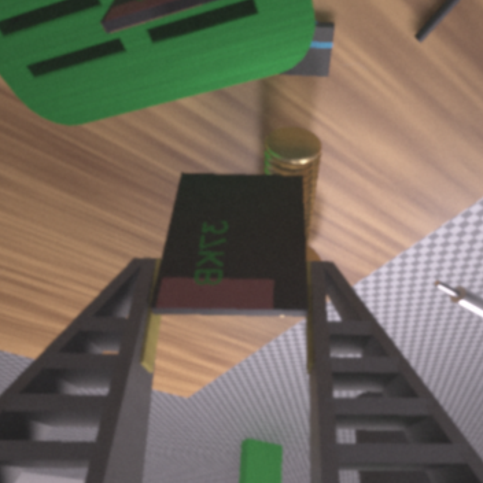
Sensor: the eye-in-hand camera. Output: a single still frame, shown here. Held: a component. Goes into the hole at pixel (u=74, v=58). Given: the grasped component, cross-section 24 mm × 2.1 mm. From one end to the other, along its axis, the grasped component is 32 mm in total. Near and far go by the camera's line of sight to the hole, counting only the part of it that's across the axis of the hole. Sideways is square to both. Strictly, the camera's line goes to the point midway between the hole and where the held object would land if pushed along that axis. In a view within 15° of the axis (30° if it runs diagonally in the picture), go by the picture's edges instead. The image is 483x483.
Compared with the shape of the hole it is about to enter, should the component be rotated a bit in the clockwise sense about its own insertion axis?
No
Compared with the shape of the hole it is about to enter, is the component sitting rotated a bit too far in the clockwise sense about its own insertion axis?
Yes
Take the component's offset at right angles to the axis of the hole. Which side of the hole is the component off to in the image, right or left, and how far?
Right, 39.0 mm
